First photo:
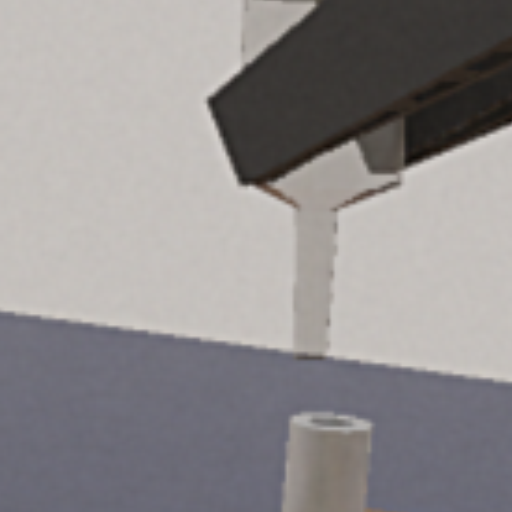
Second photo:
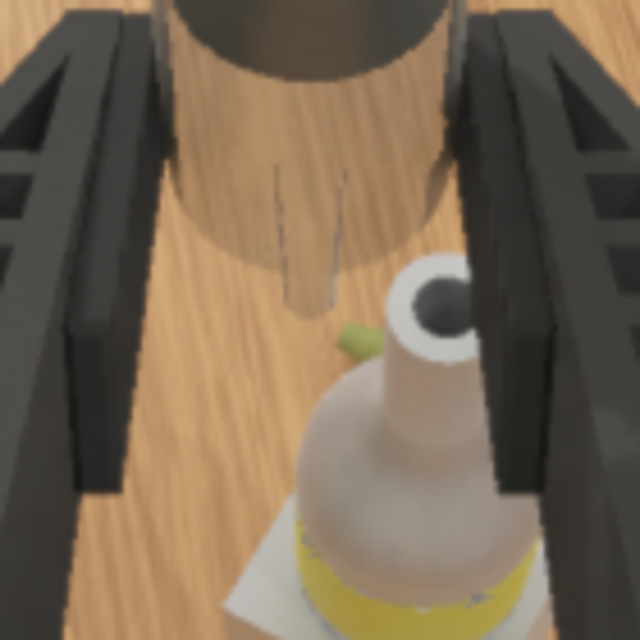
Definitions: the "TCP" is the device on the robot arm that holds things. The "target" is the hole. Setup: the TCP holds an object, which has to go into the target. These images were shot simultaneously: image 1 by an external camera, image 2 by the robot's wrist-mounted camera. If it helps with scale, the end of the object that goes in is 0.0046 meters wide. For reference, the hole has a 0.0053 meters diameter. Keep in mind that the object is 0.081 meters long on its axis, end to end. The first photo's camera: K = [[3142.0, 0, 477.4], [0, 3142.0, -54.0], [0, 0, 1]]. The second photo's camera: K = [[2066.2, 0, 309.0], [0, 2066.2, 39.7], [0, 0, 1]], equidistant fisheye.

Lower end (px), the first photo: x=309, y=358
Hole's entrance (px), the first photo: x=331, y=422
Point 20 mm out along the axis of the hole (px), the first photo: x=348, y=243
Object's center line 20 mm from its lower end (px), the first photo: x=318, y=172
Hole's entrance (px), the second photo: x=447, y=307
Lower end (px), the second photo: x=309, y=297
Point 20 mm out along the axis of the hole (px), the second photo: x=464, y=178
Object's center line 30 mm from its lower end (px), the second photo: x=309, y=50
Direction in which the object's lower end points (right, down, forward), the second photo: [0.00, 0.58, 0.81]
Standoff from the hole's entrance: 8.8 mm
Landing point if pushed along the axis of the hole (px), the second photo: x=309, y=348
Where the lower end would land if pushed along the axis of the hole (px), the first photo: x=302, y=439

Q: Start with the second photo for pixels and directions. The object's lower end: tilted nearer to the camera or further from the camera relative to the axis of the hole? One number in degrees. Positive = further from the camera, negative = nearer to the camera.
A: -3

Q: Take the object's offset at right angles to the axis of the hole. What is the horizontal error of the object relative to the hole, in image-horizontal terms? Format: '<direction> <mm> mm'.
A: left 10.1 mm

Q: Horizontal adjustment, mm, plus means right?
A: 10.1 mm

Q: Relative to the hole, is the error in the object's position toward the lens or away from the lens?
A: Toward the lens
